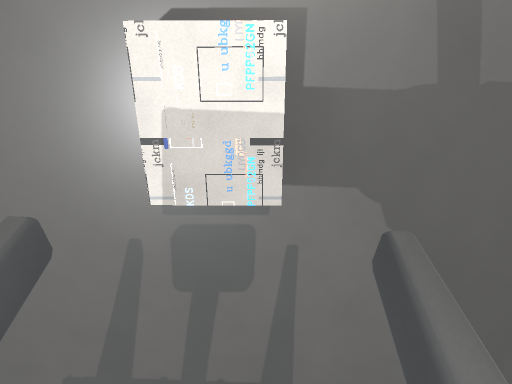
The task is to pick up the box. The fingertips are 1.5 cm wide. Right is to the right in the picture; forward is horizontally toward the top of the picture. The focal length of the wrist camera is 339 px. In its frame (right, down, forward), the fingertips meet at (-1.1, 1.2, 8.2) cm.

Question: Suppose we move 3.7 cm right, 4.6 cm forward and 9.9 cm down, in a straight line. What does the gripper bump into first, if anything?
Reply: The box
